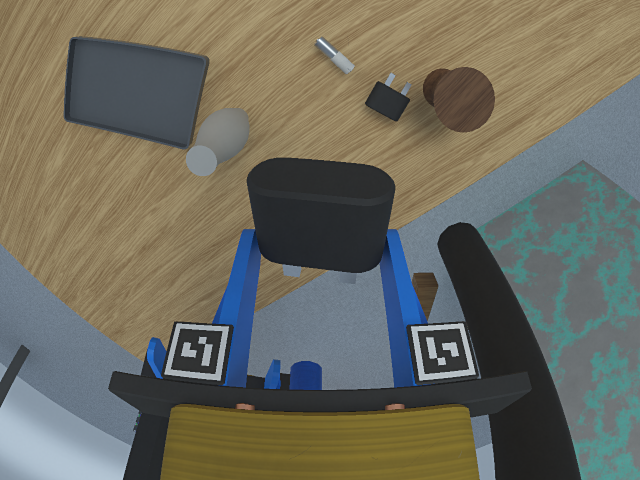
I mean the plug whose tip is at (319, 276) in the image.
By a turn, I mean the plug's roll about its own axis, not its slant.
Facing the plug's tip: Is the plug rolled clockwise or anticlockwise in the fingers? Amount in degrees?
anticlockwise, 9°
